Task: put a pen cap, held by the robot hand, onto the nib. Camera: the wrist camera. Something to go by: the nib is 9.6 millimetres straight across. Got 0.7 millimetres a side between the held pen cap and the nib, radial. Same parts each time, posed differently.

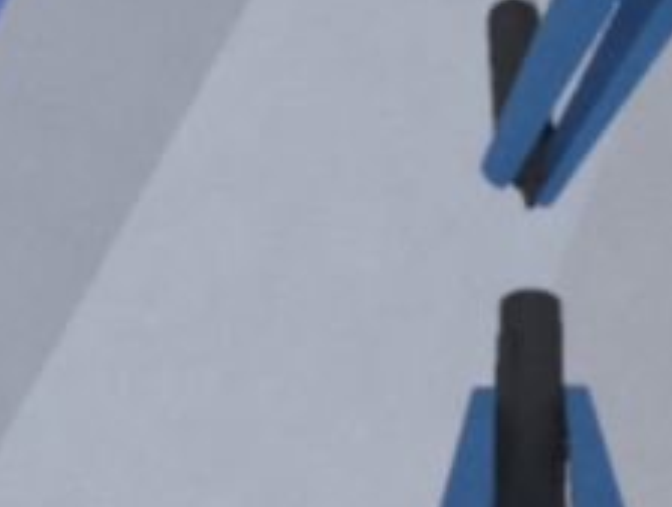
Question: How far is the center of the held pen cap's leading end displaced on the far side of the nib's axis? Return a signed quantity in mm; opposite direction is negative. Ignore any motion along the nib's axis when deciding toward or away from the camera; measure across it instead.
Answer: -0.2
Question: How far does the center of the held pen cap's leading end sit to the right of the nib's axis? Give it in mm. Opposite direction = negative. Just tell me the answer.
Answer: -1.9

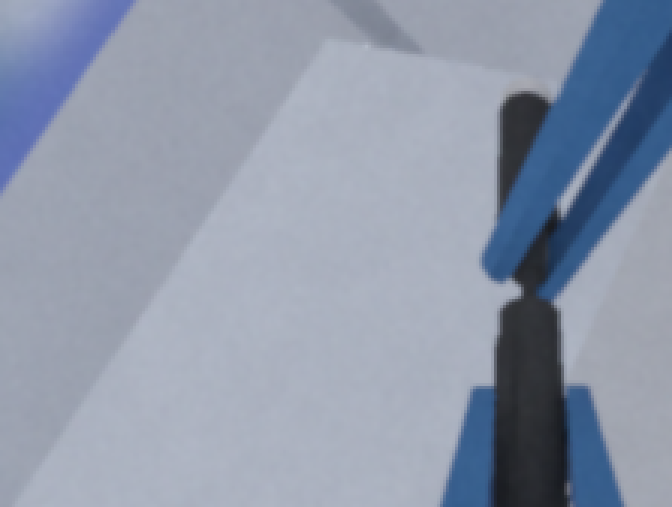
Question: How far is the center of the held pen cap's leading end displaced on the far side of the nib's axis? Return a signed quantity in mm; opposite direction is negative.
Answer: 0.0
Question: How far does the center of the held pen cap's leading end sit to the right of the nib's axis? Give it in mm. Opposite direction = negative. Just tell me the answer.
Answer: 0.0

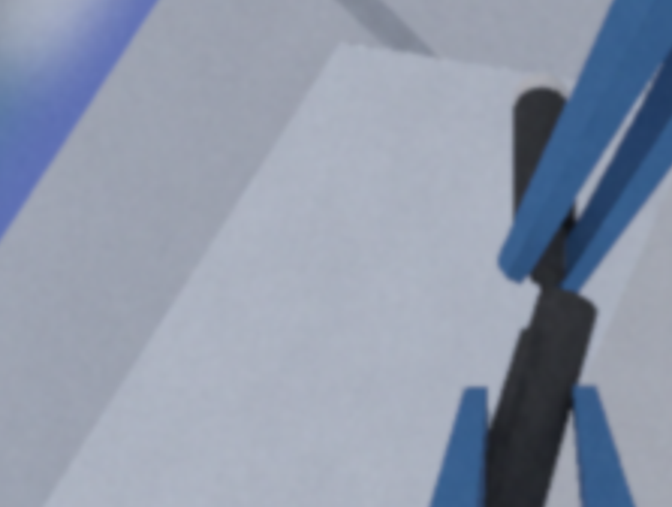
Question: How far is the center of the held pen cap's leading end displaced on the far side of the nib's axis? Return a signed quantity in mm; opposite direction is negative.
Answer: -1.8
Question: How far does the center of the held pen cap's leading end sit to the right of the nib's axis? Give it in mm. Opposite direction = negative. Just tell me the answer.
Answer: +4.3

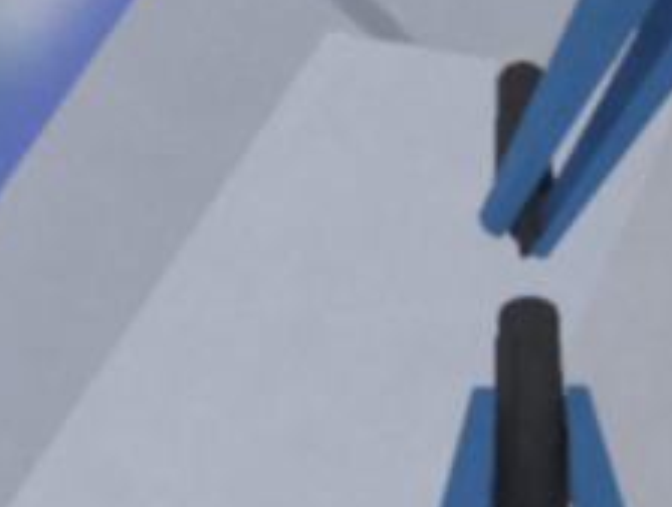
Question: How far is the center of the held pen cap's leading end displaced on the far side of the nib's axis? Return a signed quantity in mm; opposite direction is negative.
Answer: -0.1
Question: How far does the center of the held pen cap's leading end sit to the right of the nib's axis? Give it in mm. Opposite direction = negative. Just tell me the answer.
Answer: +0.7

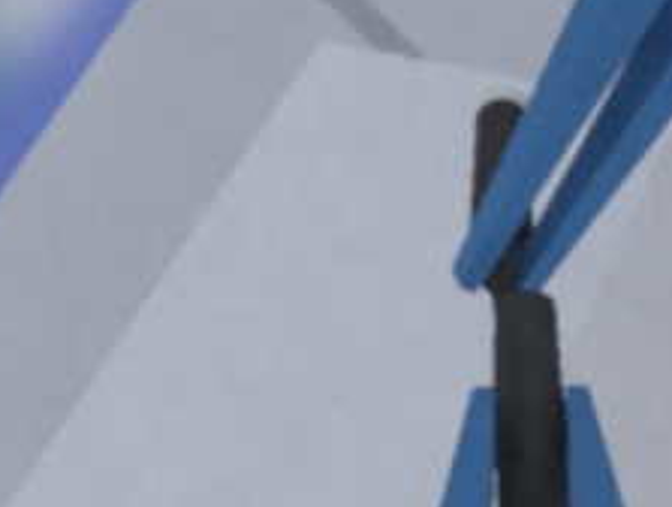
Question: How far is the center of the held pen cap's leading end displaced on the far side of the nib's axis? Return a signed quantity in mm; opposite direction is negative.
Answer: -4.7
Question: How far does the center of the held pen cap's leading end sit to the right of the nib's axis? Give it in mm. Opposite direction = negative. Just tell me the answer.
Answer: +5.6

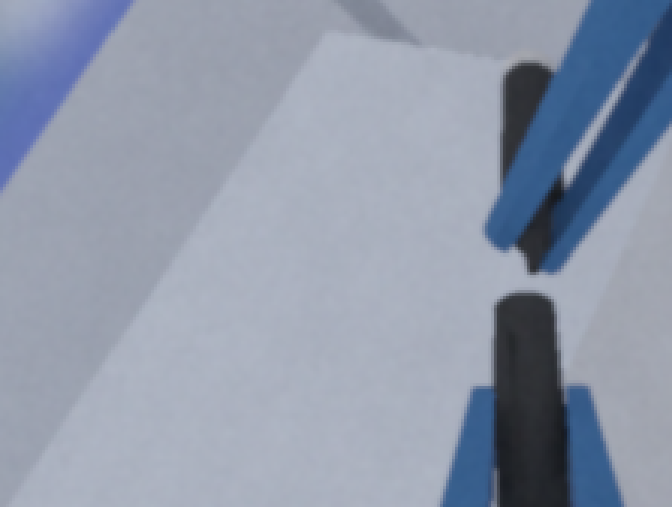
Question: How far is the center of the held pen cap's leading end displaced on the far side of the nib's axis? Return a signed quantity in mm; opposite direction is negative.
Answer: +4.3
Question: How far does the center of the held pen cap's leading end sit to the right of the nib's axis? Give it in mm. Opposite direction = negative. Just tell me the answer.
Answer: -2.1

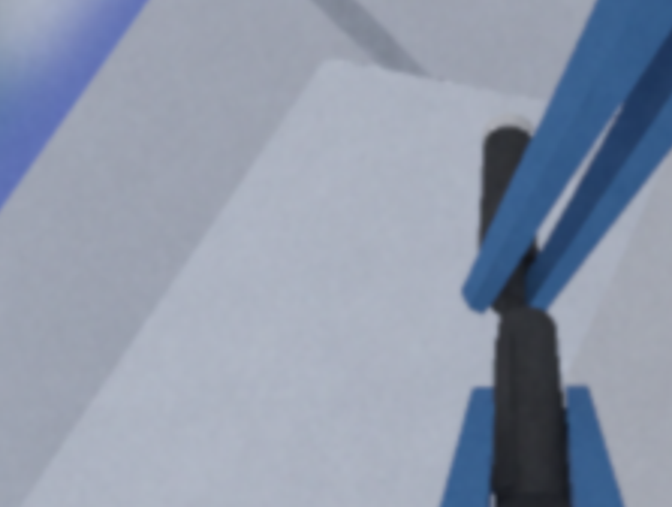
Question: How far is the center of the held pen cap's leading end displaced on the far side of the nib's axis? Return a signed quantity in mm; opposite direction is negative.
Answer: -5.2
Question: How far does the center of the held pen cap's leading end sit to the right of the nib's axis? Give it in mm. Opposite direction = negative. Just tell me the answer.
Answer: +4.6

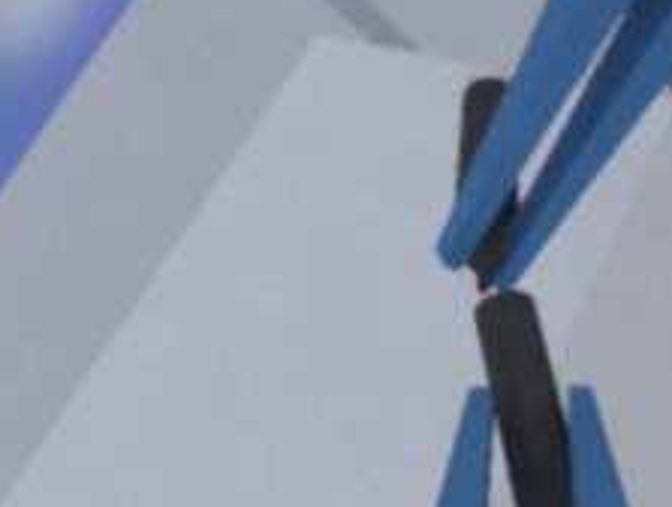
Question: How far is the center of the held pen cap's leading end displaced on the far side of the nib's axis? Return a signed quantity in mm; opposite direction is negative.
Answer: +0.3
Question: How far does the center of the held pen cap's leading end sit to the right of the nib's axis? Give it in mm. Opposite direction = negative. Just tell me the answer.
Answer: +4.6
